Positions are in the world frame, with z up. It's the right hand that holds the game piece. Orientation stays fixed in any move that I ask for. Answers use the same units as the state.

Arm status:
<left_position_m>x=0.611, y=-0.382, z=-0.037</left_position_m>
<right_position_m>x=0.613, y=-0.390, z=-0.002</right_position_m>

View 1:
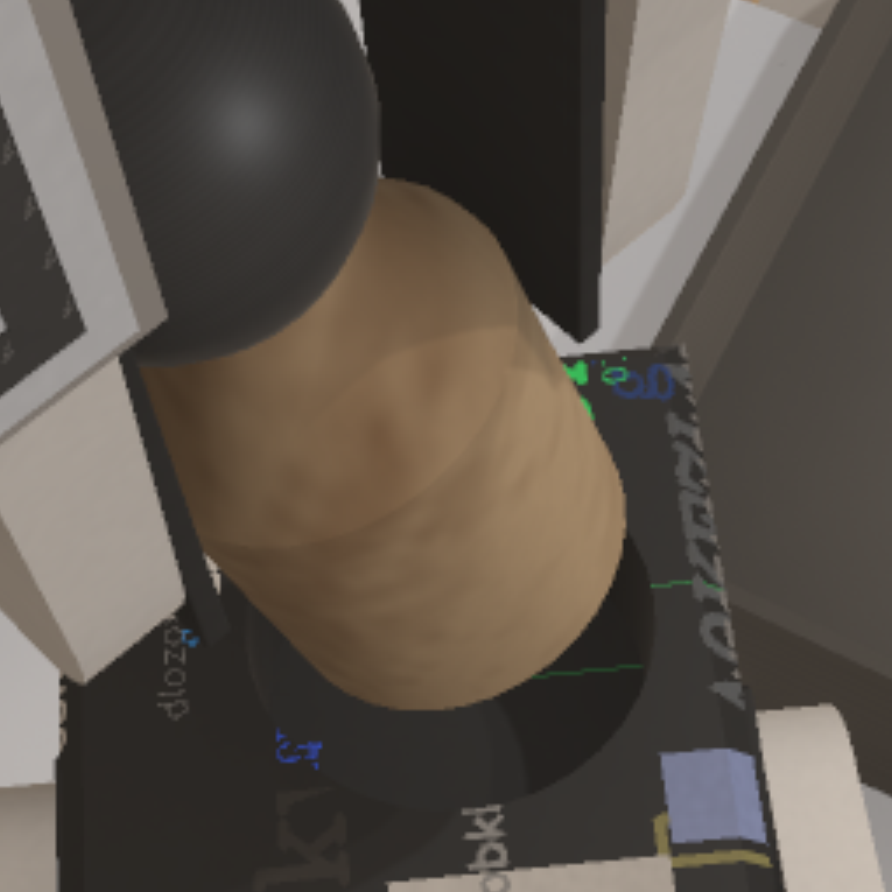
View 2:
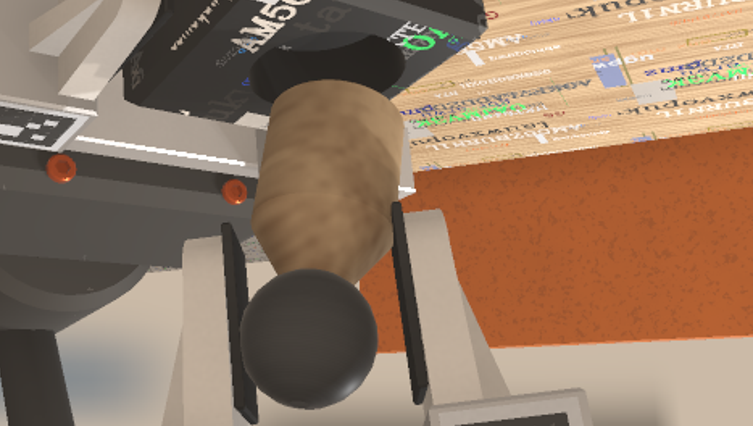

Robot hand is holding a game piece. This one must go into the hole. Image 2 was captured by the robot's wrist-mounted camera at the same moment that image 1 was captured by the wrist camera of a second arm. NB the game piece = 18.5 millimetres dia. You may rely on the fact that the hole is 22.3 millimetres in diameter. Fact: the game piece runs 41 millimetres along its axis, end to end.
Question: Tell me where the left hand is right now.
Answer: x=0.611, y=-0.382, z=-0.037
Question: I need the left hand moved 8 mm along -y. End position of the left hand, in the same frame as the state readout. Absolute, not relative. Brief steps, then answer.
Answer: Now at x=0.611, y=-0.382, z=-0.037
Move by x=0.000, y=-0.008, z=0.000
x: 0.611 + 0.000 = 0.611
y: -0.382 - 0.008 = -0.390
z: -0.037 + 0.000 = -0.037
Final answer: x=0.611, y=-0.390, z=-0.037
